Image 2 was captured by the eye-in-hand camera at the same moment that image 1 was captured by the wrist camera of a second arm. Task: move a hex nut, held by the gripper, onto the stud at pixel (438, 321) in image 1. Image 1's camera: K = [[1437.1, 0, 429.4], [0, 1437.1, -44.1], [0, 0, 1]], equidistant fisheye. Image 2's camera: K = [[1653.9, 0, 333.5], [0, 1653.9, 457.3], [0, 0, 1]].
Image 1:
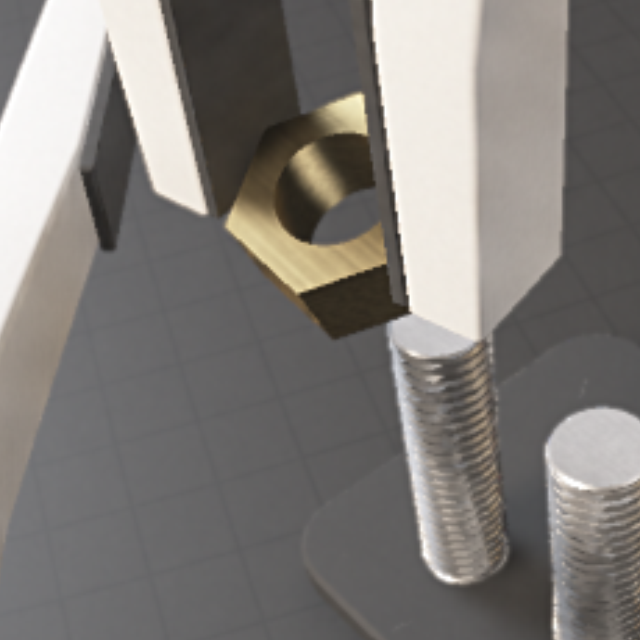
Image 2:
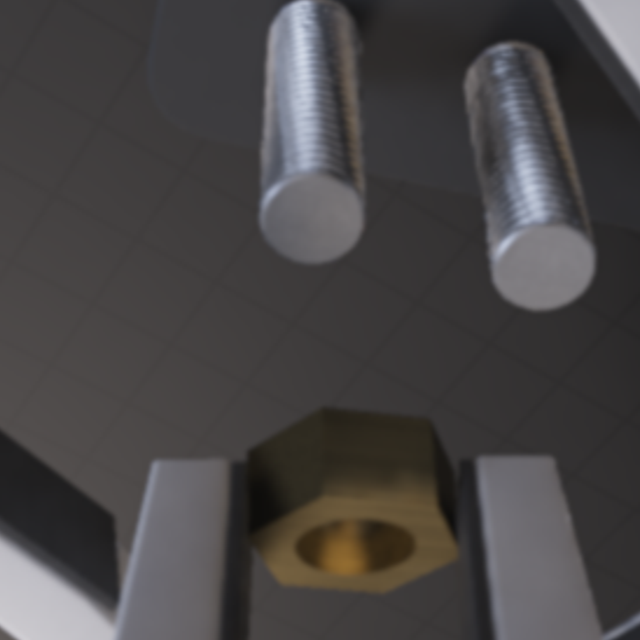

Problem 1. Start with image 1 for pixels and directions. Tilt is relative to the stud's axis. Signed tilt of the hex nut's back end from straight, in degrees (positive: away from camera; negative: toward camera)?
-16°
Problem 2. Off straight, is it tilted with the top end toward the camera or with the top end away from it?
Top toward
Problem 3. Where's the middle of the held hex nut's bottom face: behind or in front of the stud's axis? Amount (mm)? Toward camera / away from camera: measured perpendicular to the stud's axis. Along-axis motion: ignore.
in front, 12.5 mm
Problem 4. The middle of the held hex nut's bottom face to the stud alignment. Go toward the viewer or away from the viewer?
away
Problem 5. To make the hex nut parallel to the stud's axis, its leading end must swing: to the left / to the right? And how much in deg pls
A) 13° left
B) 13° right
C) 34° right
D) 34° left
A
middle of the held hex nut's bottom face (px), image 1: [369, 241]
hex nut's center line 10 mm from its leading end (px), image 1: [336, 189]
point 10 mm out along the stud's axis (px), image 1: [430, 259]
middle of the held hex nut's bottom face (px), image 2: [352, 459]
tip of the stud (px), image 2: [312, 220]
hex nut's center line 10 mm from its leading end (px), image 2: [355, 545]
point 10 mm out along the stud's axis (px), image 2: [312, 270]
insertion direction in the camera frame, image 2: [0.00, -0.63, 0.78]
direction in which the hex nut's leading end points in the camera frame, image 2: [-0.03, -0.86, 0.50]
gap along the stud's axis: 25.0 mm
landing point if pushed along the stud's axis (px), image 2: [349, 321]
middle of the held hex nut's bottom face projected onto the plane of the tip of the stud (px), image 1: [396, 408]
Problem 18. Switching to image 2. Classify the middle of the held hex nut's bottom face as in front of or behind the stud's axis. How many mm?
behind, 13.3 mm
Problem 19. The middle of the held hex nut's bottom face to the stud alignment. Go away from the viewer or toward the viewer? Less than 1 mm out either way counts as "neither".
toward
